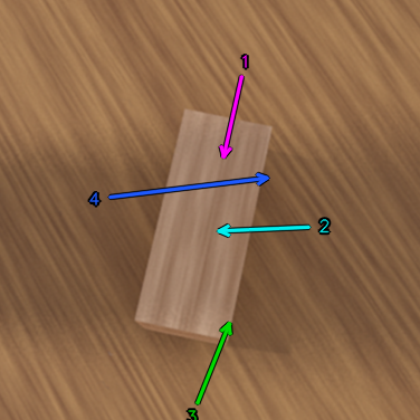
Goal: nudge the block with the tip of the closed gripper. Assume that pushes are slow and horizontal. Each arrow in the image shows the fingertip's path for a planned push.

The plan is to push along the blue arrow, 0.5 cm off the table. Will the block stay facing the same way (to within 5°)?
No
